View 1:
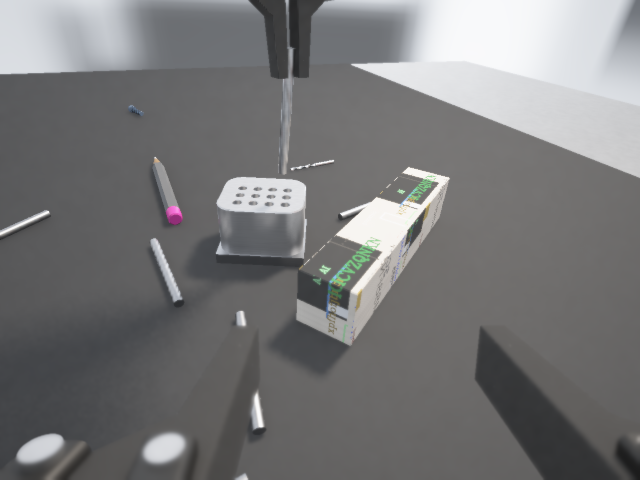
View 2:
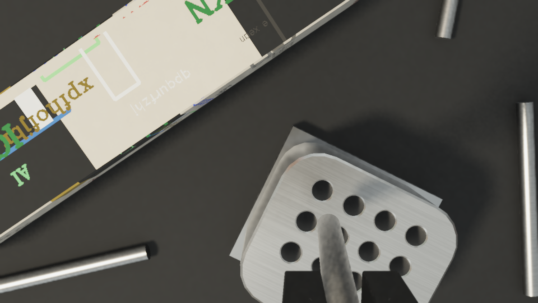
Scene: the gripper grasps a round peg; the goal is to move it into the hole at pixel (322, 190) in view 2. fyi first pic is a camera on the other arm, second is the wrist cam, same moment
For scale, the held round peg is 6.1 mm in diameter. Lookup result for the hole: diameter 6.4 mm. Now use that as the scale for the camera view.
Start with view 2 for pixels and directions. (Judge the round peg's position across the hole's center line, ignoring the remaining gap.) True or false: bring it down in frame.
False
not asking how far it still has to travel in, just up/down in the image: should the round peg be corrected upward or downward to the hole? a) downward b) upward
b
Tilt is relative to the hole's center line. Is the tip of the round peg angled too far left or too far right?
Too far right
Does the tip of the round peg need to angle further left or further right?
Further left
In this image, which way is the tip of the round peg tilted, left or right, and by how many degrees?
Right, 4 degrees
